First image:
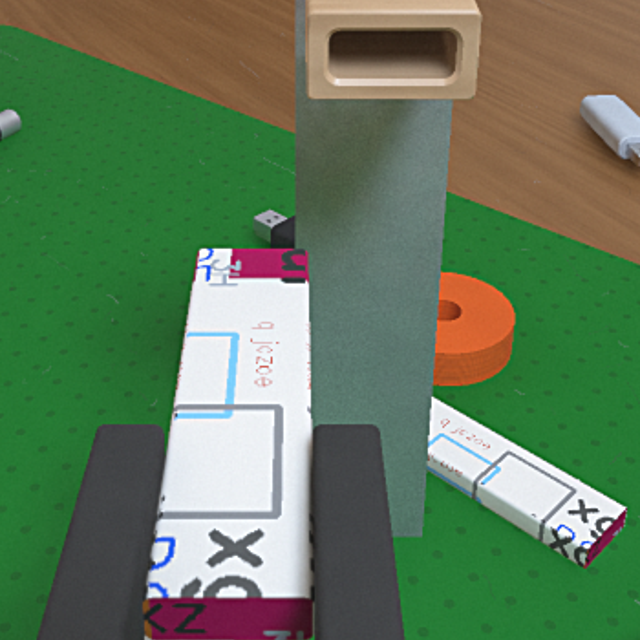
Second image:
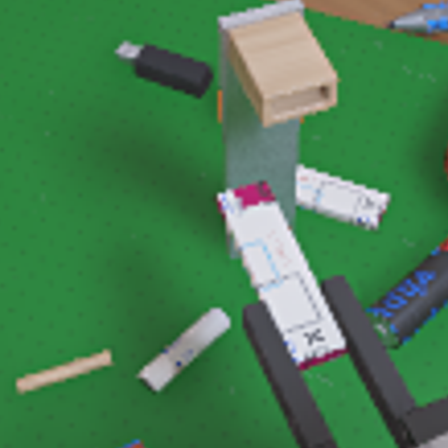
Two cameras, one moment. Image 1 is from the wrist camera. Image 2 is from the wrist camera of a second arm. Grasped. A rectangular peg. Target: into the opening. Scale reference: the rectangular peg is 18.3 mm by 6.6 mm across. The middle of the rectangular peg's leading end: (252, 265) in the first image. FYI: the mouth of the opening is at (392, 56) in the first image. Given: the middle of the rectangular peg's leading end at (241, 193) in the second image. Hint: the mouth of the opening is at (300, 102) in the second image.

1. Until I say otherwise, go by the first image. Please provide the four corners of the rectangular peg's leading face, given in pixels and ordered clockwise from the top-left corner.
(196, 248), (308, 248), (308, 282), (198, 282)

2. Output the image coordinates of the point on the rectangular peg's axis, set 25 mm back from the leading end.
(246, 359)

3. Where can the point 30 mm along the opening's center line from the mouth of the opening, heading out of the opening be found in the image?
(411, 143)

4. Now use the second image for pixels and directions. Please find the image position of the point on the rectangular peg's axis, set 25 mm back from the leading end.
(267, 249)

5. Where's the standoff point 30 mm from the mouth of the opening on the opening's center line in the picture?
(338, 170)

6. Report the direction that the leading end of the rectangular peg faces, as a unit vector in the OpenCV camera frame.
[-0.36, -0.63, 0.68]

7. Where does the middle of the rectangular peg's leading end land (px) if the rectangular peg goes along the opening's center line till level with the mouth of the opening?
(239, 188)

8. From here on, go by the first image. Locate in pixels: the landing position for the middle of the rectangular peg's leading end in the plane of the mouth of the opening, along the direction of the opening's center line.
(253, 258)

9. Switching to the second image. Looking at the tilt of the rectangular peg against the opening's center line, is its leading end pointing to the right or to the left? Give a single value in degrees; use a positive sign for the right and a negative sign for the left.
0.0

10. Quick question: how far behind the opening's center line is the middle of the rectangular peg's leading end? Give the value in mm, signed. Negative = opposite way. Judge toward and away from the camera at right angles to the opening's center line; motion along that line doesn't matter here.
28.3

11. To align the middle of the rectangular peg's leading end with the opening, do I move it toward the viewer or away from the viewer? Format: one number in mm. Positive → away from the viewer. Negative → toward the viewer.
-28.3

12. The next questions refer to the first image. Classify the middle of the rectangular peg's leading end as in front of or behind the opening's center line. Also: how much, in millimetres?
Behind, 35.1 mm

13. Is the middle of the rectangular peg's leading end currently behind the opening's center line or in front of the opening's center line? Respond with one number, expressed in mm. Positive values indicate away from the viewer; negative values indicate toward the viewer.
35.1
